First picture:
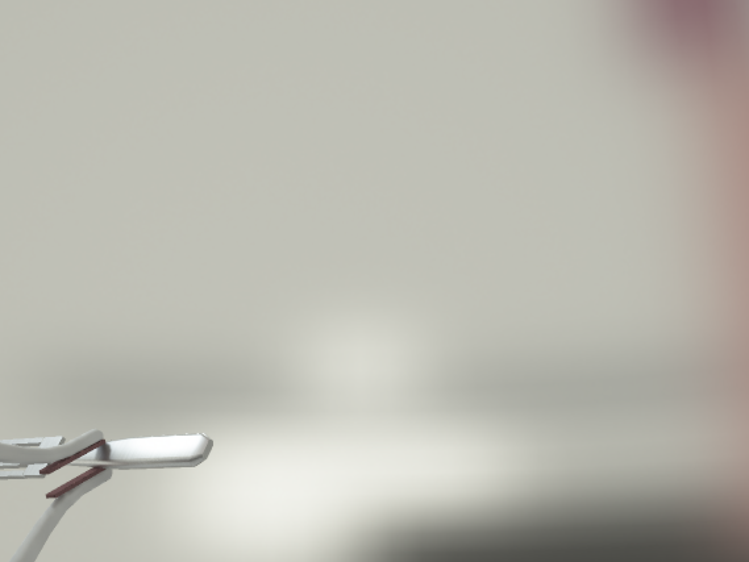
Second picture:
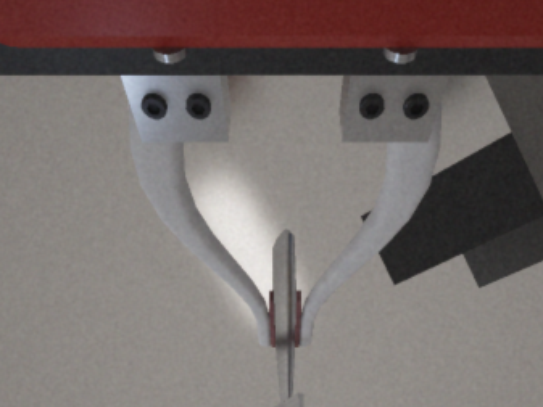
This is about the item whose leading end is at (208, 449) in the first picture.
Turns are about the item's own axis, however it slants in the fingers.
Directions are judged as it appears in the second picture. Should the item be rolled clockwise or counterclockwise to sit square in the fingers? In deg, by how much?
counterclockwise, 31.0°
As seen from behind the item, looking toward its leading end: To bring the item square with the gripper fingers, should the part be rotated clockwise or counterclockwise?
counterclockwise
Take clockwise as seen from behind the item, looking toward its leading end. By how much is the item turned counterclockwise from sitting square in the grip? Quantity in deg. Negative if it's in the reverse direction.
-31.0
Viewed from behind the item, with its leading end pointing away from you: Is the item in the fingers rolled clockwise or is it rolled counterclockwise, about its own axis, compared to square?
clockwise
